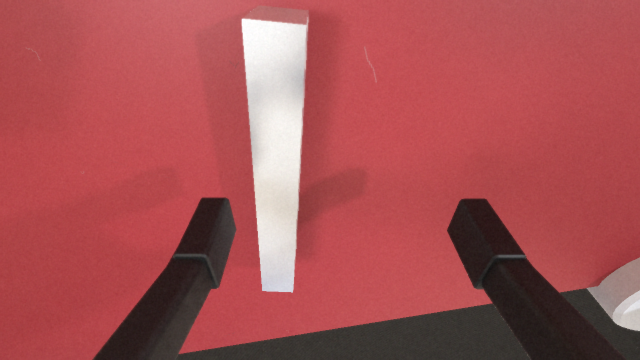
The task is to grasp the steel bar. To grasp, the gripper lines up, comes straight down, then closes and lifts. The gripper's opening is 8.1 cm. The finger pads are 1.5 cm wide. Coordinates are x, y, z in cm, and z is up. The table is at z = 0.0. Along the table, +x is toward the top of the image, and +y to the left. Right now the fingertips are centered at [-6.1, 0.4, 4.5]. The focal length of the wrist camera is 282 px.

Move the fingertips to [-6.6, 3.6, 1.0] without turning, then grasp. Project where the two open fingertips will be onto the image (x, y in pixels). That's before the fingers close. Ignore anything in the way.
[184, 169] and [354, 170]

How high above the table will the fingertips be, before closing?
1.0 cm

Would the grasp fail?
No.

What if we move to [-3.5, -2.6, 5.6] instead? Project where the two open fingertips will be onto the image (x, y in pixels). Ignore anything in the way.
[311, 176] and [596, 178]

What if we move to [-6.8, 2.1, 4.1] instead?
[194, 220] and [399, 221]

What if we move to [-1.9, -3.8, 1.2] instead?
[346, 68] and [565, 70]
